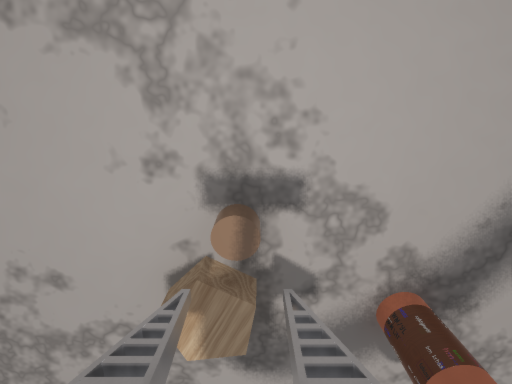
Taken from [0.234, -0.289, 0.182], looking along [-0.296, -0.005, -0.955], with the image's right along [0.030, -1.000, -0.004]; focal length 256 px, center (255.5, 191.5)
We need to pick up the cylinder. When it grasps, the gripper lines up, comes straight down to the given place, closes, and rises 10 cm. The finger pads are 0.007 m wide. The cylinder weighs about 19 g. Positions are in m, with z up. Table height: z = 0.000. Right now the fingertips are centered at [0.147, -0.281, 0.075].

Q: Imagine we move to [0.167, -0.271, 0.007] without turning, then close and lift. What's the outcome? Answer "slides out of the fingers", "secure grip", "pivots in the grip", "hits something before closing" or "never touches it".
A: slides out of the fingers

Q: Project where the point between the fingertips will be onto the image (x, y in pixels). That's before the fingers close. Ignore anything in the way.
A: [229, 208]
